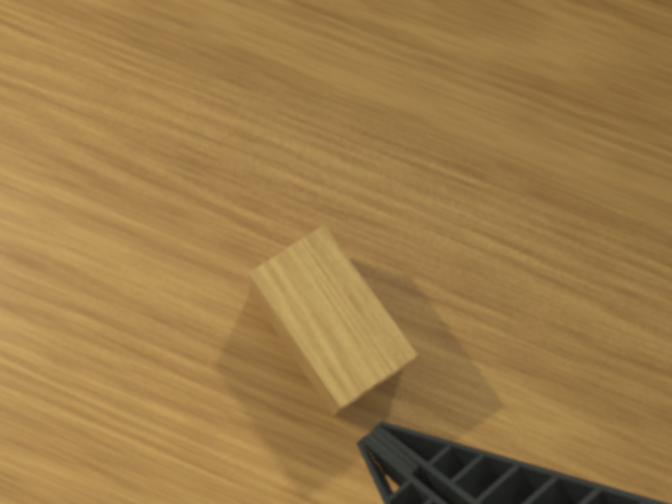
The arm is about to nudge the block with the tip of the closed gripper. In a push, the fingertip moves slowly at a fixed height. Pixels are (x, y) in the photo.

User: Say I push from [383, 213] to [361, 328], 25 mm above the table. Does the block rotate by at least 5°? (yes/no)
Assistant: yes
